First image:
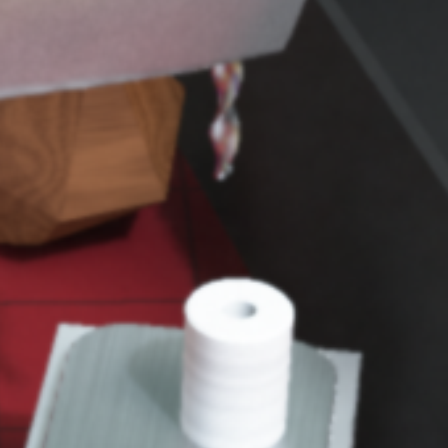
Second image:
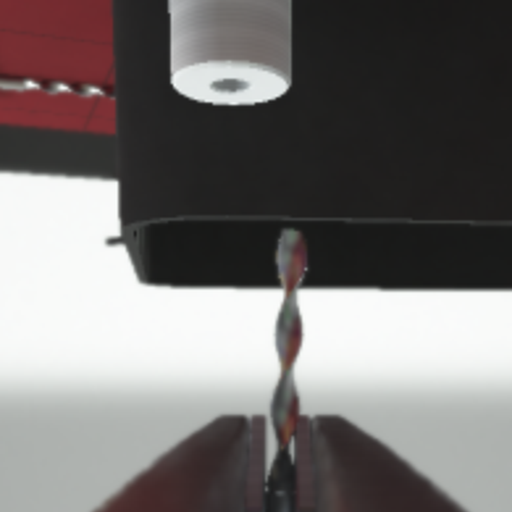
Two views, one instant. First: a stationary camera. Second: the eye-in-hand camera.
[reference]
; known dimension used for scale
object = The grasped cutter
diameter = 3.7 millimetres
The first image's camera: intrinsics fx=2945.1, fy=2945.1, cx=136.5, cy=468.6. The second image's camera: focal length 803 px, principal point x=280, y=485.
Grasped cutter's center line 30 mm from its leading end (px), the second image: x=282, y=478
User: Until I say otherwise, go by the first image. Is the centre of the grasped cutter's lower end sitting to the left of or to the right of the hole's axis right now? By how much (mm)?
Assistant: Left, 3.1 mm
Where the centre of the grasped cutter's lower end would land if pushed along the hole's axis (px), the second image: x=293, y=87
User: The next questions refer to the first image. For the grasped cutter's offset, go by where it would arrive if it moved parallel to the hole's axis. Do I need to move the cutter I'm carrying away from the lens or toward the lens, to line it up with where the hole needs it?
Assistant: I need to move it toward the lens.
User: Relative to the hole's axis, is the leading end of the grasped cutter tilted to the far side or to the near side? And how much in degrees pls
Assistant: Far side, 4 degrees
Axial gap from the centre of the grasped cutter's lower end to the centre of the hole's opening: 16.5 mm
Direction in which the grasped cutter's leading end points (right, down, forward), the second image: [0.05, -0.99, -0.11]
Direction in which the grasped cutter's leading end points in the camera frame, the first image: [-0.01, 0.75, 0.66]
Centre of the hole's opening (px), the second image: x=231, y=86
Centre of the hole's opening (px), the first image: x=239, y=308
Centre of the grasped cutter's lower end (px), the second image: x=293, y=232
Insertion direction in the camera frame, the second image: [0.00, -0.99, -0.15]
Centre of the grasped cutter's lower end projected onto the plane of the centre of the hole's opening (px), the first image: x=217, y=278
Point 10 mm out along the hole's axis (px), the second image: x=232, y=175
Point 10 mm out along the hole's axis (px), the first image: x=243, y=244
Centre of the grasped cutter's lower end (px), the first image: x=222, y=172
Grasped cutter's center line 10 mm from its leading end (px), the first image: x=225, y=107
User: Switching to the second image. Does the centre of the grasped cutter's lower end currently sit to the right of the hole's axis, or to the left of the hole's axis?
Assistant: Right
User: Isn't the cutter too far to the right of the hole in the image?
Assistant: Yes
